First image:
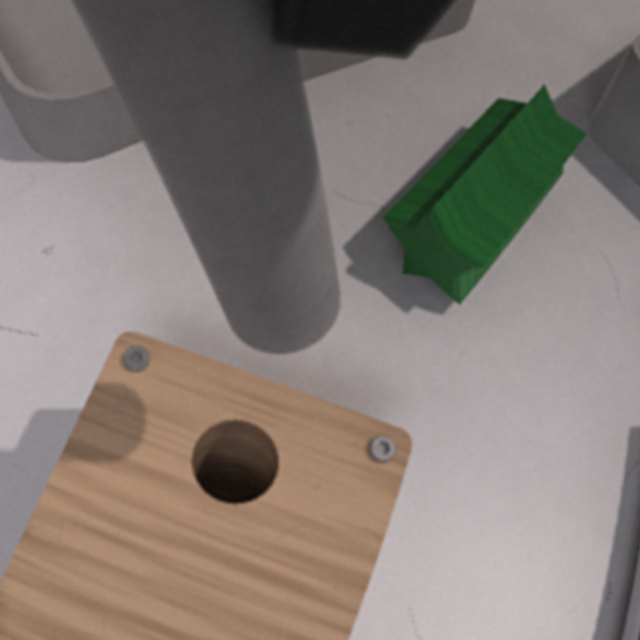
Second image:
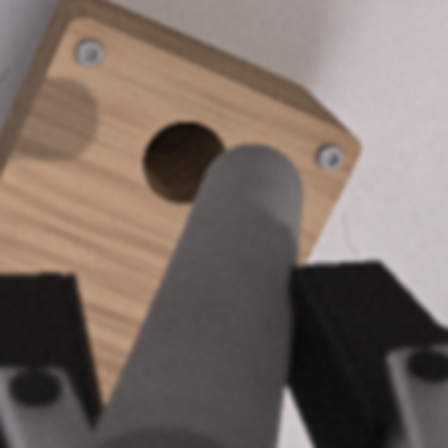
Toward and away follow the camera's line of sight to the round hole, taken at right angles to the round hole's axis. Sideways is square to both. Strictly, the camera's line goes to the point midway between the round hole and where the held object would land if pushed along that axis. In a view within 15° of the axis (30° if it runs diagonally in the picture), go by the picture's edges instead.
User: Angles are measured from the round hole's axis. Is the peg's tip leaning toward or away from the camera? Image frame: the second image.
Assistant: It's leaning away from the camera.
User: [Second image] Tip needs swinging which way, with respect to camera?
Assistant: Toward the camera.
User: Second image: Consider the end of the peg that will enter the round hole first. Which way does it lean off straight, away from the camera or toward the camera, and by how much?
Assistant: Away from the camera, 8°
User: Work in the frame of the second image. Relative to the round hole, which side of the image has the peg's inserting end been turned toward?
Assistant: Right
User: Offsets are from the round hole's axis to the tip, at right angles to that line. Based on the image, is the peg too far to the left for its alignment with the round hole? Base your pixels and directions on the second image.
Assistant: No
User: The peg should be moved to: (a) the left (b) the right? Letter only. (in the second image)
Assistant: a
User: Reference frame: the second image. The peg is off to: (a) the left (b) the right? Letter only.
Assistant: b
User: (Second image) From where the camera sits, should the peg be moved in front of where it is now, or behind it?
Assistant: behind
